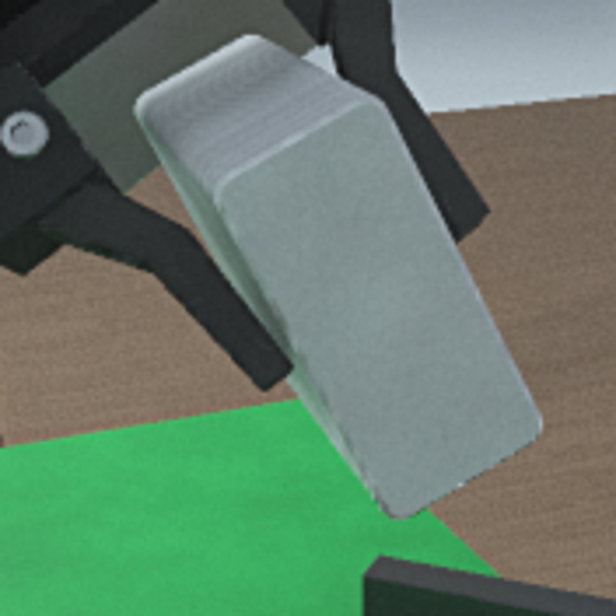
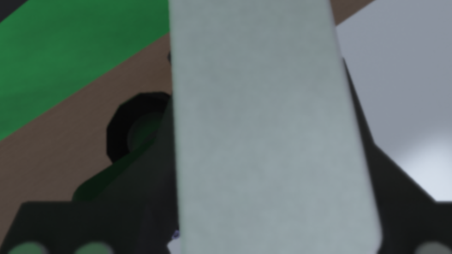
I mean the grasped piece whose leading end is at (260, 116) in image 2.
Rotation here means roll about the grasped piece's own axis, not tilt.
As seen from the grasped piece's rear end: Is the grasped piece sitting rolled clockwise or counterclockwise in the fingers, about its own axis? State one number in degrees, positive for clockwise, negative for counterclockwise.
-8
